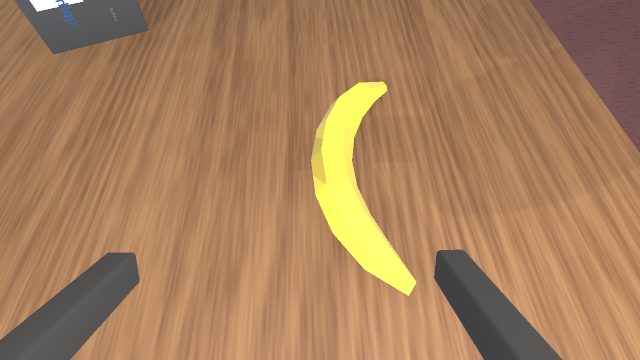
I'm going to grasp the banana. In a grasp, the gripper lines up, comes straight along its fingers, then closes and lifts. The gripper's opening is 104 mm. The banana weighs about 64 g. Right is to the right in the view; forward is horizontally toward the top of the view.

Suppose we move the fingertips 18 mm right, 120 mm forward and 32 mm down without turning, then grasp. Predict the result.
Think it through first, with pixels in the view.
Open fingertips: [247, 99] and [413, 98]
Their height above the table: 44 mm
Way in: clear.
Between the pads: nothing. They close 20 mm to the side of it.
Answer: The fingers miss it, and close on air.

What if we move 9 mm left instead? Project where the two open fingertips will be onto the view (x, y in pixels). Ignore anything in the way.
[111, 266] and [407, 264]

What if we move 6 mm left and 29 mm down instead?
[155, 291] and [401, 289]

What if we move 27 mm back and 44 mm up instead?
[3, 319] and [520, 313]

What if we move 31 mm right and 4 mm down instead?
[230, 271] and [516, 269]

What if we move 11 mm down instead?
[151, 277] and [426, 274]

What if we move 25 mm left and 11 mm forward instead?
[80, 237] and [362, 235]

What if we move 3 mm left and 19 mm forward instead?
[145, 218] and [417, 216]

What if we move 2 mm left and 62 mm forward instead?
[175, 134] and [405, 134]
